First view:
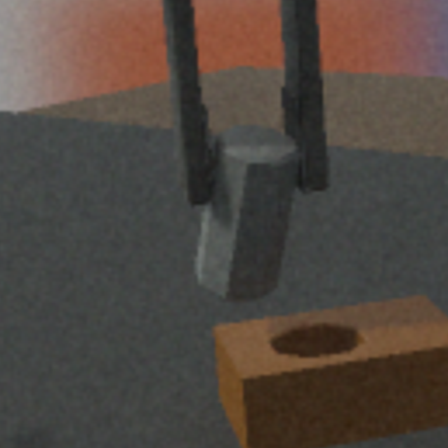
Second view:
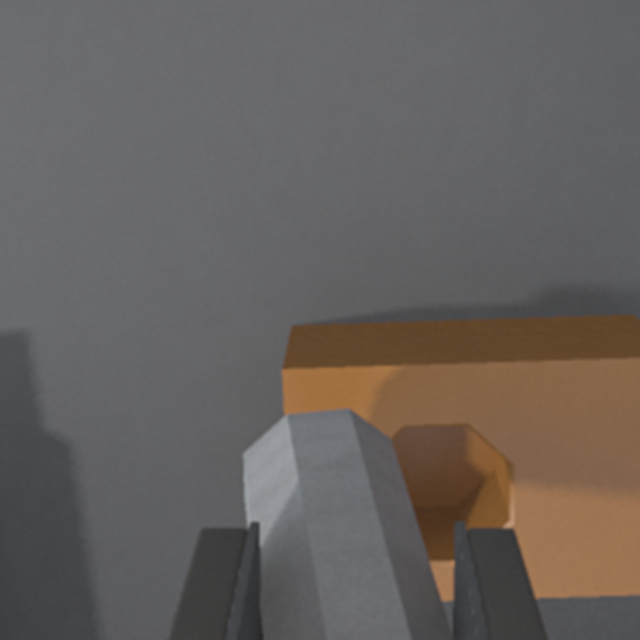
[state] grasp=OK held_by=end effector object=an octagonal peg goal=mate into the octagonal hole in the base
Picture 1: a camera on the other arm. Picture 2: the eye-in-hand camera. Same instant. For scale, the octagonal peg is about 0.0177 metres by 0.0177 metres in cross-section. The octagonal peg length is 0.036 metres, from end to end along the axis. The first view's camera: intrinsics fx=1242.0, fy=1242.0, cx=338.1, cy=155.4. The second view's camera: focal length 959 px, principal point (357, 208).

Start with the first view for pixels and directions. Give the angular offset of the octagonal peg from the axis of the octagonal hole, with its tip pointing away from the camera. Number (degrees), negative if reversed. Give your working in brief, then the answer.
If it were straight, the octagonal peg would be seen about 73° from end-on
It's seen about 59° from end-on
Its rear end leans 73 - 59 = 14° toward the camera, so its tip points away from the camera
So: 14
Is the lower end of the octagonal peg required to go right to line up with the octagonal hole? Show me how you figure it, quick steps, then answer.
Tip at (235, 281), octagonal hole at (317, 339)
Gap along the axis ≈ 12.3 mm
Pushed straight in, it lands at (239, 333)
Its miss has a component of 77.1 px left
Scale that way ≈ 4.43 px/mm
Offset = 77.1 / 4.43 = 17.4 mm
So: Yes
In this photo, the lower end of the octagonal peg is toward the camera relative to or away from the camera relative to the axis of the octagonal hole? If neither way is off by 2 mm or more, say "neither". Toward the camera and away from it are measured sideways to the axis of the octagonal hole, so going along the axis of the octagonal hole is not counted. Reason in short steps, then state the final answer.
The first view: tip at (235, 281), octagonal hole at (317, 339)
The second view: tip at (316, 463), octagonal hole at (437, 496)
Let g be the gap along the axis, d the offset away from the first view's camera, and s the offset to the right in the first view
s ≈ -17.4 mm
In the first view it looks 14.2 mm out along the axis: 0.94 g + 0.35 d + 0.01 s = 14.2
In the second view it looks -6.0 mm out along the axis: 0.48 g - 0.83 d + 0.28 s = -6.0
Solving: g = 12.2 mm, d = 8.4 mm
So: Away
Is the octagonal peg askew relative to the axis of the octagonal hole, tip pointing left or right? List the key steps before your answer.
Tip at (235, 281)
30 mm back along its center line: (255, 164)
If it were straight, that would be at (224, 152)
The difference has a component of 30.1 px right
At about 4.57 px/mm, that's 30.1 / 4.57 = 6.6 mm
Its rear end leans asin(6.6 / 30) = 13° that way, so its tip points left
So: Left
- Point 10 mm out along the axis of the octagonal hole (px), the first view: (314, 296)
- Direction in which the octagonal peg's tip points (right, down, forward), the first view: [-0.18, 0.89, 0.42]
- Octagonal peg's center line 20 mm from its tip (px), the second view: (343, 596)
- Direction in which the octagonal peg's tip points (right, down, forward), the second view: [-0.18, -0.45, 0.87]
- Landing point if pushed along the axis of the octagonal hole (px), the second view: (320, 421)
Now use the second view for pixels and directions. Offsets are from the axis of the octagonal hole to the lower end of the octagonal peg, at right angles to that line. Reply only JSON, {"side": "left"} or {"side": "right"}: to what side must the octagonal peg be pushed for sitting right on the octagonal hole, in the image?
{"side": "right"}
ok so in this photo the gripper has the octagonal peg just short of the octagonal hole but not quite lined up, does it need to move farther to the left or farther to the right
farther to the right
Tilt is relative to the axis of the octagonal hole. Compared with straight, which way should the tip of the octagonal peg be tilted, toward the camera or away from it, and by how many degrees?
Away from the camera, 17°
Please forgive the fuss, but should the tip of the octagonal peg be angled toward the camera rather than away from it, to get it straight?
No
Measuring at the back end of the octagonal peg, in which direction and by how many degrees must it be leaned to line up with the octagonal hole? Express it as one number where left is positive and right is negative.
+9°
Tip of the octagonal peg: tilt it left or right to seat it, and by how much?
Right by 9°
